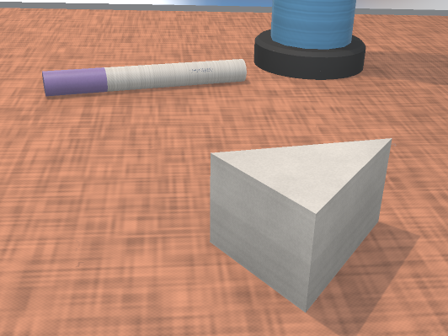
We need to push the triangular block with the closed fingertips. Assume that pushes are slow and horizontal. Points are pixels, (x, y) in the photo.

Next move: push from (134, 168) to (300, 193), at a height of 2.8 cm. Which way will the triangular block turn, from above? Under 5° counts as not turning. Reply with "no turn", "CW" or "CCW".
CCW
